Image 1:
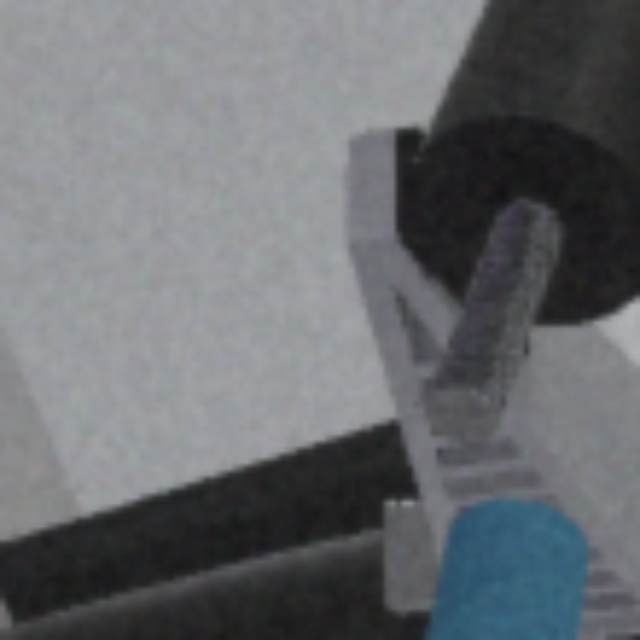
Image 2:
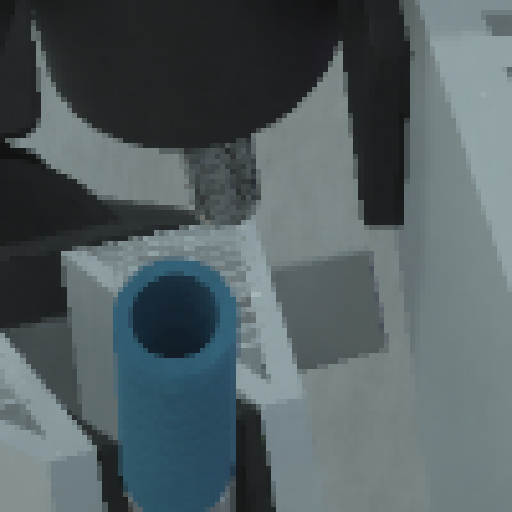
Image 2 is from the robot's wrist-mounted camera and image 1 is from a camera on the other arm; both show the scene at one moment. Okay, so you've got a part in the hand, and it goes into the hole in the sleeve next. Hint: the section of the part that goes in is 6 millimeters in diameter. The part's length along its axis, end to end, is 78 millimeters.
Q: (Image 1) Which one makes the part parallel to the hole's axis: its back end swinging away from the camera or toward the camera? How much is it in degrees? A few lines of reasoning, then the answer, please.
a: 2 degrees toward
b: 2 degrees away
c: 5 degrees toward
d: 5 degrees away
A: Tip at (459,418)
50 mm back along its center line: (596,47)
If it were straight, that would be at (533,46)
The difference has a component of 13.0 px toward the camera
At about 9.06 px/mm, that's 13.0 / 9.06 = 1.4 mm
Its back end leans asin(1.4 / 50) = 2° that way, so its tip points away from the camera
So: b
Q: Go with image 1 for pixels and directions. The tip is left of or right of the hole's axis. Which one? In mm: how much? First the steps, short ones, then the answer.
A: Tip at (459,418), hole at (517,546)
Gap along the axis ≈ 9.2 mm
Pushed straight in, it lands at (441,508)
Its miss has a component of 81.3 px left
Scale that way ≈ 13.76 px/mm
Offset = 81.3 / 13.76 = 5.9 mm
So: left, 5.9 mm
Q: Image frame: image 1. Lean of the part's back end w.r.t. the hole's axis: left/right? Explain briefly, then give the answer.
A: Tip at (459,418)
50 mm back along its center line: (596,47)
If it were straight, that would be at (533,46)
The difference has a component of 61.6 px right
At about 10.62 px/mm, that's 61.6 / 10.62 = 5.8 mm
Its back end leans asin(5.8 / 50) = 7° that way, so its tip points left
So: right
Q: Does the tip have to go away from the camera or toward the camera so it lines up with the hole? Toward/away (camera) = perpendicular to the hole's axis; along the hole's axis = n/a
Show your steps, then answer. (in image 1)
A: Image 1: tip at (459,418), hole at (517,546)
Image 2: tip at (226,196), hole at (175,315)
Let g be the gap along the axis, d the offset away from image 1's camera, and s the offset to the right in image 1
s ≈ -5.9 mm
In image 1 it looks 8.9 mm out along the axis: 0.76 g - 0.65 d - 0.02 s = 8.9
In image 2 it looks 4.4 mm across the axis (right is positive): 0.39 d - 0.92 s = 4.4
Solving: g = 9.3 mm, d = -2.6 mm
So: away
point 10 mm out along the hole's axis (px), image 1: (532,449)
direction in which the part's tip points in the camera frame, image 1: [-0.23, 0.71, -0.66]
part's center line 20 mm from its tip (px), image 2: (197,45)
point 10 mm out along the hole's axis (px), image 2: (173,246)
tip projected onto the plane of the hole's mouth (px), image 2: (225,260)
